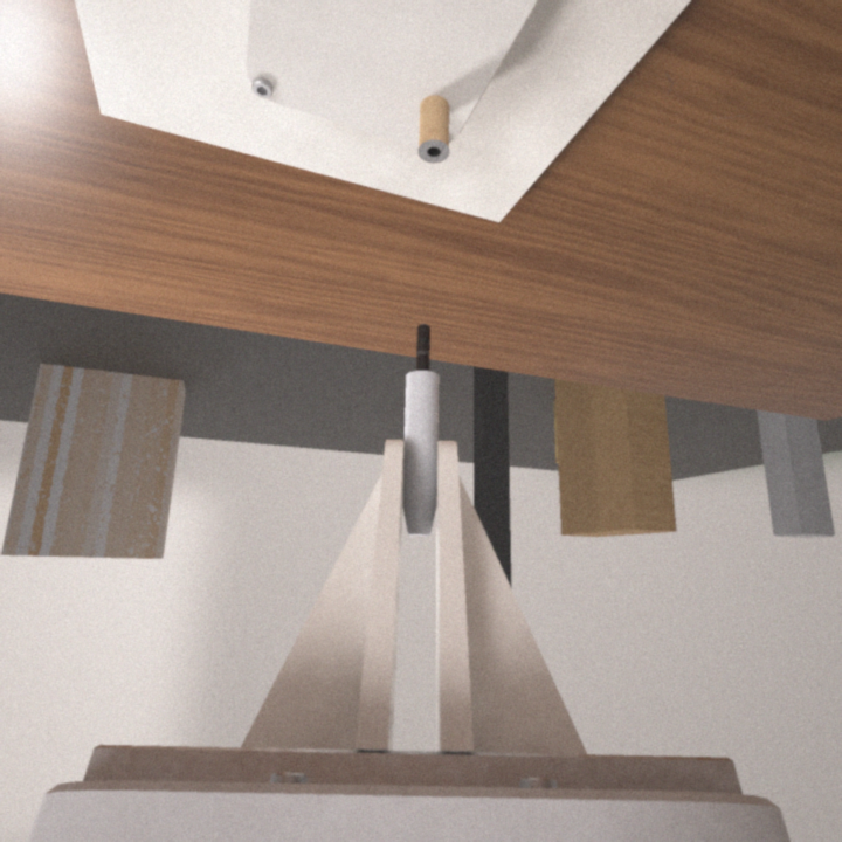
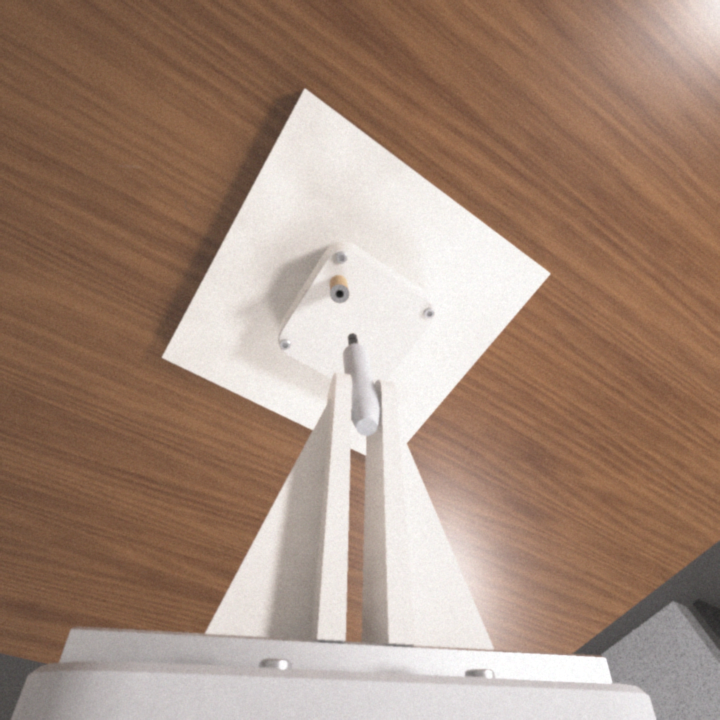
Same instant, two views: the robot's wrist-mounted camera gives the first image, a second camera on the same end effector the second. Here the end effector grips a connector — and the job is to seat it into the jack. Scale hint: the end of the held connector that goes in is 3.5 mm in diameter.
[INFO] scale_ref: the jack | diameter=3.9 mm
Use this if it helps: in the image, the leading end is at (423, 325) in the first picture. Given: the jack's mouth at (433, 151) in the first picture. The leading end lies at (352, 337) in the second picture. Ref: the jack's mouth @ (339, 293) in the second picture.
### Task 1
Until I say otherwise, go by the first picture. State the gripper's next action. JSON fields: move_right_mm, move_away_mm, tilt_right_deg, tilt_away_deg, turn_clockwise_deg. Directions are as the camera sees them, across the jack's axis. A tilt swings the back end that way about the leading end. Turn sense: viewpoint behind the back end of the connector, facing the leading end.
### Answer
{"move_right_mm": 1.7, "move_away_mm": -2.7, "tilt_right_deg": 0, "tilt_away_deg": 0, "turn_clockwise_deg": 0}
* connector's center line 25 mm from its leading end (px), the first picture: (421, 418)
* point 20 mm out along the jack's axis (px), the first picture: (432, 214)
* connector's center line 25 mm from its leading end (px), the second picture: (357, 371)
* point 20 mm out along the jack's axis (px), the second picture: (341, 310)
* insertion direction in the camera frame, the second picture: [-0.08, -0.47, 0.88]
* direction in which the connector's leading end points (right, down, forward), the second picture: [-0.08, -0.47, 0.88]
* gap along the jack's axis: 0.0514 m
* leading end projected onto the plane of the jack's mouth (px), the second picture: (344, 289)
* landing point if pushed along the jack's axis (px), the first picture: (427, 158)

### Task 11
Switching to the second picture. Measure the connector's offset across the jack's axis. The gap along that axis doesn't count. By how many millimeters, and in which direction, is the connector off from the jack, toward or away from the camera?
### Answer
2.0 mm toward the camera
